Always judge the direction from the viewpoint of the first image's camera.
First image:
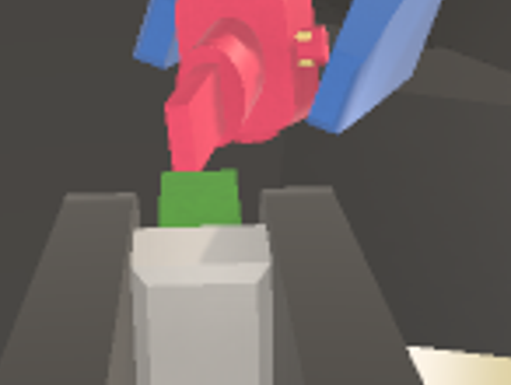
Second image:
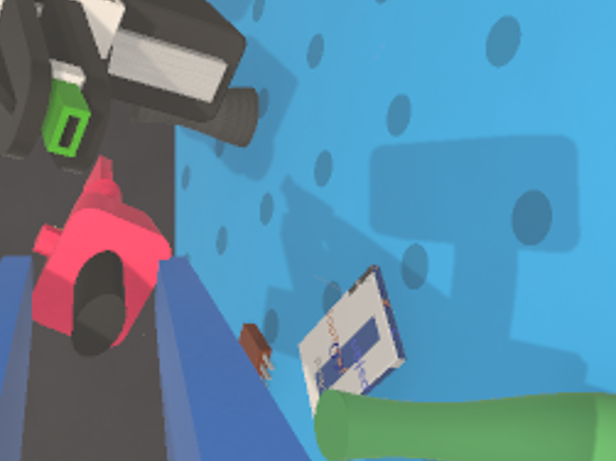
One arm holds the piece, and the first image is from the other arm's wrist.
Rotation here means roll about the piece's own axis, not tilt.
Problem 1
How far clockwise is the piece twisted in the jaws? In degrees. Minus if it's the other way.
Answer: -25
